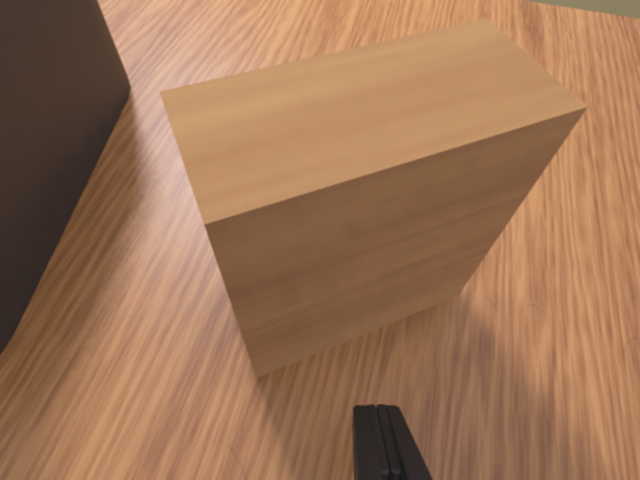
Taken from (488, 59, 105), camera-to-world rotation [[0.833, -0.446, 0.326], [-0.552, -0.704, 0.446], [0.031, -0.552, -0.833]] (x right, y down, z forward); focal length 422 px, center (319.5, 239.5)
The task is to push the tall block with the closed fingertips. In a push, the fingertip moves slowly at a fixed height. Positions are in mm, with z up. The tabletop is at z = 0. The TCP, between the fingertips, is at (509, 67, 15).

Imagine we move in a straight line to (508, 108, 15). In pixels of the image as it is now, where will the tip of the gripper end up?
(270, 265)

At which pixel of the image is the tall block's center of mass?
(354, 224)

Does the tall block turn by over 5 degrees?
Yes
